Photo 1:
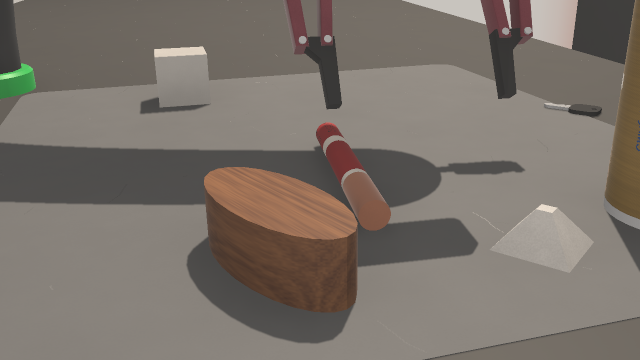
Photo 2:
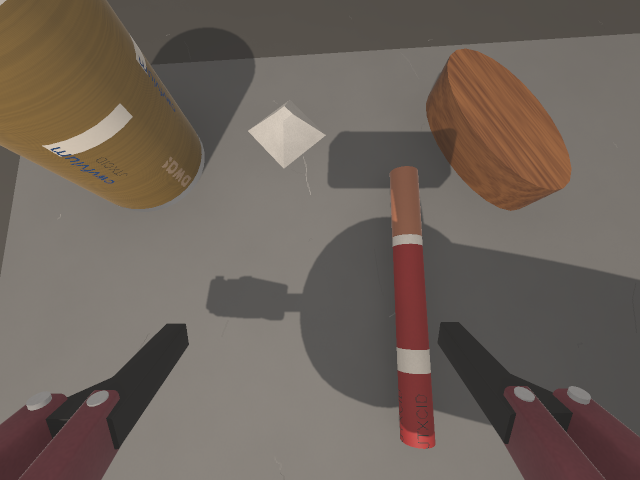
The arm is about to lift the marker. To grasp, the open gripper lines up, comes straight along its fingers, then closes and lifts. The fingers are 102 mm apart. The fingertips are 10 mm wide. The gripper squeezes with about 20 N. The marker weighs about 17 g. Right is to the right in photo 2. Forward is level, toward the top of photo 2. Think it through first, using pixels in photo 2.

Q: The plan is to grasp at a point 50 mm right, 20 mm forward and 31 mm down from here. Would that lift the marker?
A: Open fingertips: (313, 289) and (503, 289)
Their height above the table: 10 mm
Way in: clear.
The fingers overlap it by 10 mm from their tips.
Width at the pads: 15 mm
Once gripped, the pads press on it head-on.
Weight: about 17 g
Center of mass: (409, 291)
The pads can hold that.
Answer: Yes
